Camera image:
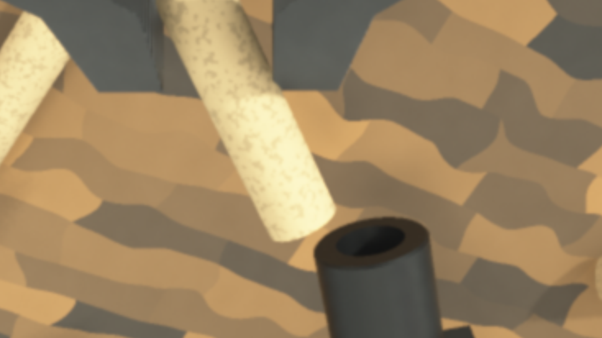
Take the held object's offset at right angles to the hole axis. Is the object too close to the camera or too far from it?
Too close
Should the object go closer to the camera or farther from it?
Farther
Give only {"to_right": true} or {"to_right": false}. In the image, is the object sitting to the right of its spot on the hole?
{"to_right": false}
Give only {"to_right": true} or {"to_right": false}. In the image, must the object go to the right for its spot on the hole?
{"to_right": true}
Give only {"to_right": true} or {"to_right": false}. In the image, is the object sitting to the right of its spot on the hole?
{"to_right": false}
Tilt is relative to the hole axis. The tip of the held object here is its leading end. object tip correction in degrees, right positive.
-13
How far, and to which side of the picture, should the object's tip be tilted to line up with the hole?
13° to the left
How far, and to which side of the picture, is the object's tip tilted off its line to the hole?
13° to the right
